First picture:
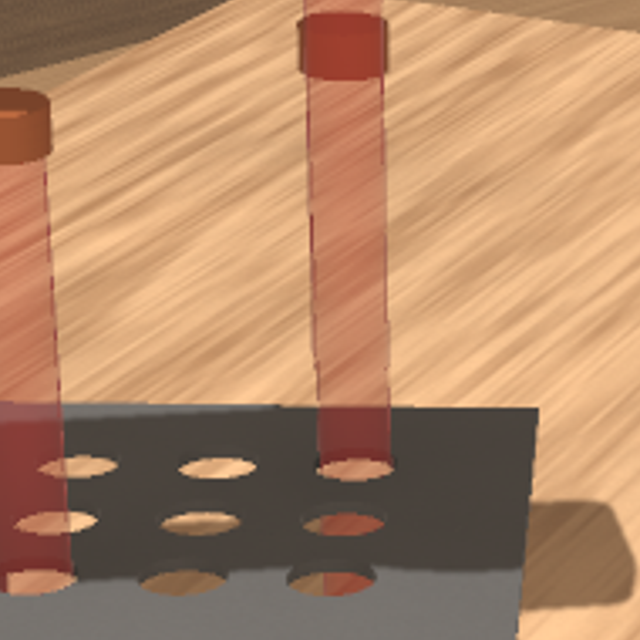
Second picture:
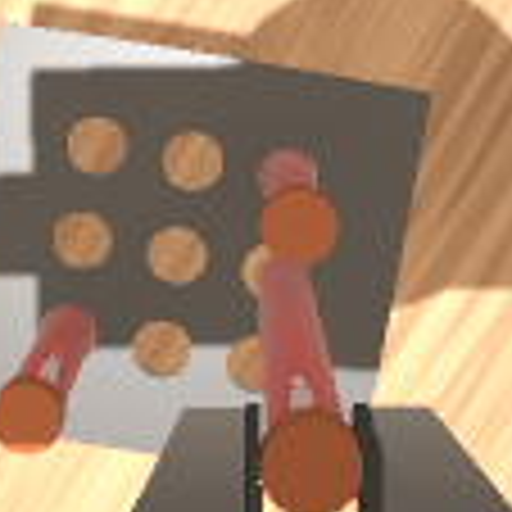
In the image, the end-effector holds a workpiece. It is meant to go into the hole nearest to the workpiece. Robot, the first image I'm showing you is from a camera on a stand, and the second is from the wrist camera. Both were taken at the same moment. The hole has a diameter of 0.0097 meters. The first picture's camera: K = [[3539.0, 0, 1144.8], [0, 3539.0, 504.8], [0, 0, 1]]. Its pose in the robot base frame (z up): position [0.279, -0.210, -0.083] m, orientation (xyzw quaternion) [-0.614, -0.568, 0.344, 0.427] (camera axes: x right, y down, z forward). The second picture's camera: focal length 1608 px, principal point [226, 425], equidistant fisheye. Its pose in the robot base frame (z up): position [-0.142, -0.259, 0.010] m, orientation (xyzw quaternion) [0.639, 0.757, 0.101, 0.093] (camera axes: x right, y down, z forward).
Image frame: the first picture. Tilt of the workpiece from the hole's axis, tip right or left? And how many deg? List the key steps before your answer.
Tip at [350, 370]
30 mm back along its center line: [345, 115]
If it were straight, that would be at [343, 114]
The difference has a component of 2.3 px right
At about 9.41 px/mm, that's 2.3 / 9.41 = 0.2 mm
Its back end leans asin(0.2 / 30) = 0° that way
So: 0°
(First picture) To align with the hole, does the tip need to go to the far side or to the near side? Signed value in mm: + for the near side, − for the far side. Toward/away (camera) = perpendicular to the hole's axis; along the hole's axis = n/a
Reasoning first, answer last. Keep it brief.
Tip at [350, 370], hole at [344, 518]
Gap along the axis ≈ 17.2 mm
Pushed straight in, it lands at [355, 510]
Its miss has a component of 7.3 px to the far side
Scale that way ≈ 3.56 px/mm
Offset = 7.3 / 3.56 = 2.1 mm
So: 2.1
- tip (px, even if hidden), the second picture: [282, 280]
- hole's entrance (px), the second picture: [272, 272]
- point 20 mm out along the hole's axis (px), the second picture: [274, 295]
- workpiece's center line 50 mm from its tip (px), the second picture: [294, 356]
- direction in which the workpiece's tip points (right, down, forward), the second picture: [0.00, -0.28, 0.96]
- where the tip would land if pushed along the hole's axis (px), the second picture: [280, 260]
